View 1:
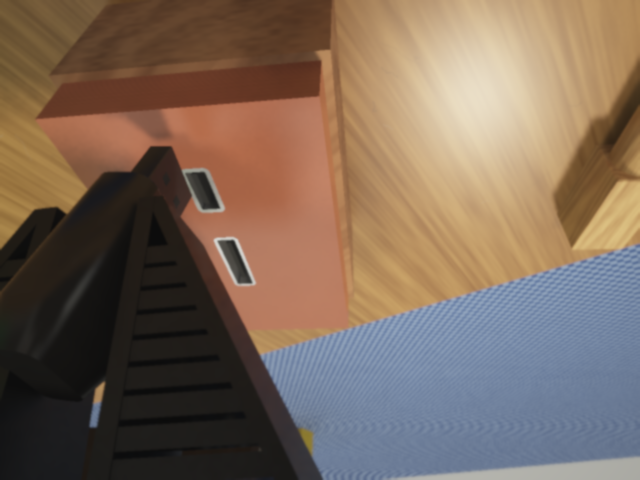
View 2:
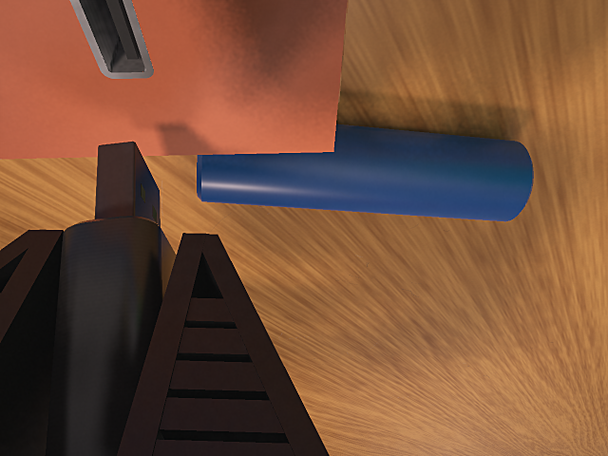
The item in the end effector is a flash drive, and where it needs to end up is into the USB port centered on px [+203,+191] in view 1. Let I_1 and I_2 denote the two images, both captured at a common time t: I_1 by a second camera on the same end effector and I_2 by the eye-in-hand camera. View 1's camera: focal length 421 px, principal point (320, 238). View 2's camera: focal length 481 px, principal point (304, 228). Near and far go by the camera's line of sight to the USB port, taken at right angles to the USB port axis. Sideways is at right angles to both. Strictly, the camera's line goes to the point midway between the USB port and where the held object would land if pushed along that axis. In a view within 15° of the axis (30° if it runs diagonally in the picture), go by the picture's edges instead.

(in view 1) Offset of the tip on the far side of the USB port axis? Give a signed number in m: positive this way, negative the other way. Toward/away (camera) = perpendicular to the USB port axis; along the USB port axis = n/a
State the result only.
-0.0125

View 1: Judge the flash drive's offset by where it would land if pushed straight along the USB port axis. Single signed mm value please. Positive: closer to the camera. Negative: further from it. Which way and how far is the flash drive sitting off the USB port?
12.5

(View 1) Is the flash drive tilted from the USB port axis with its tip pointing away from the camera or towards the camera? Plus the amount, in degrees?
away, 1°

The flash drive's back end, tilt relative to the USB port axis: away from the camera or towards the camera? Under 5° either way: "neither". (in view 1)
neither

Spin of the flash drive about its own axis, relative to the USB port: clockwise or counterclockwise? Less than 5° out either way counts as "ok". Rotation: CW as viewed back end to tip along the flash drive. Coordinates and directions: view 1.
ok
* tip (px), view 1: (172, 171)
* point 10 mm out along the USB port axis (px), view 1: (194, 223)
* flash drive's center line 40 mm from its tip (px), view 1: (48, 359)
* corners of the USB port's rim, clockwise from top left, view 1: (184, 172), (204, 171), (221, 208), (202, 209)
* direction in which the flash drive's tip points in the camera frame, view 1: [0.16, -0.71, 0.69]
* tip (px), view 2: (131, 169)
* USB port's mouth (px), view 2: (112, 30)
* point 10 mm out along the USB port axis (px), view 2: (95, 89)
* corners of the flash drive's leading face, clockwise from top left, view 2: (97, 143), (135, 139), (160, 190), (128, 194)
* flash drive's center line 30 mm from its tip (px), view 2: (129, 406)
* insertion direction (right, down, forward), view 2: [-0.03, -0.85, 0.53]
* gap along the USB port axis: 0.0091 m
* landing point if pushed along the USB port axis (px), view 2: (141, 119)
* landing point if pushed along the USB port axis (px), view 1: (183, 141)

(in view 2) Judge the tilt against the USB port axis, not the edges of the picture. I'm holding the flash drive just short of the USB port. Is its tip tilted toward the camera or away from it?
Toward the camera.

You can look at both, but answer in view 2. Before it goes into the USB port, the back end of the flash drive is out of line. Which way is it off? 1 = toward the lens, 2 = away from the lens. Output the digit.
2
